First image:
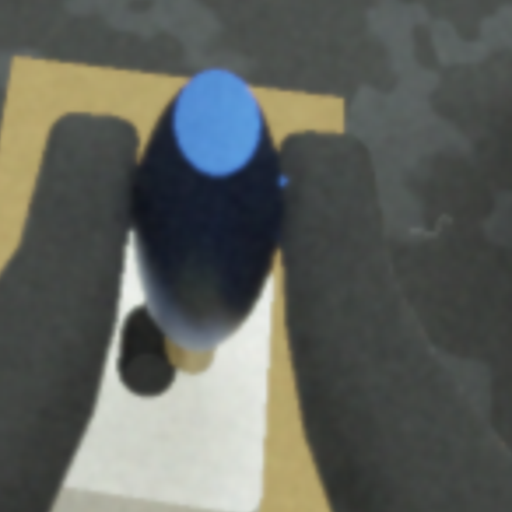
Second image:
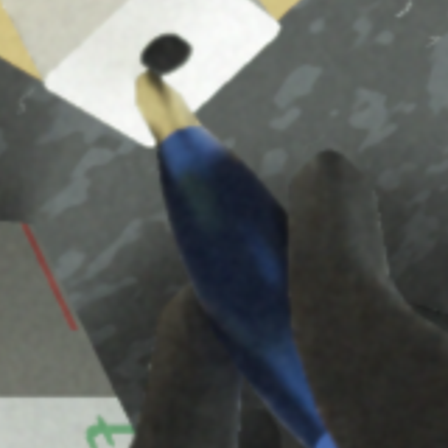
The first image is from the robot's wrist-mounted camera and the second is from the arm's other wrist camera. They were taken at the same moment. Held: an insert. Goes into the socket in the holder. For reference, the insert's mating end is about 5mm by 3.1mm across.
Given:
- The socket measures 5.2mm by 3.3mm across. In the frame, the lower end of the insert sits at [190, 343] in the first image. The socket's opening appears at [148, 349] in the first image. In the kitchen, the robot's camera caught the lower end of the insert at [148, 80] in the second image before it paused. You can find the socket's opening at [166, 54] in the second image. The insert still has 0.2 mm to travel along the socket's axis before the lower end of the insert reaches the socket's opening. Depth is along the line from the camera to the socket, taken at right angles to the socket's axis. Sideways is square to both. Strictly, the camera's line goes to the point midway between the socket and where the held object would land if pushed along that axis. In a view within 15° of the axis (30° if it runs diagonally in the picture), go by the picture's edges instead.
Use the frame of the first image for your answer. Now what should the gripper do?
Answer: Tilt the insert's back end 4 deg away from the camera, pivoting on its leading end. Turn it 2 deg clockwise, as seen from its back end. Move the insert 2.6 mm left. Then push it straight in.
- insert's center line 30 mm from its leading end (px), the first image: [215, 132]
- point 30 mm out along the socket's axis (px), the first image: [157, 102]
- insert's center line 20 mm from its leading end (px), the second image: [264, 290]
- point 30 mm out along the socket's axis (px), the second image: [379, 389]
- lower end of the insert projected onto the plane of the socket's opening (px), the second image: [147, 78]
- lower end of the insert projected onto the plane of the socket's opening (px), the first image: [190, 345]
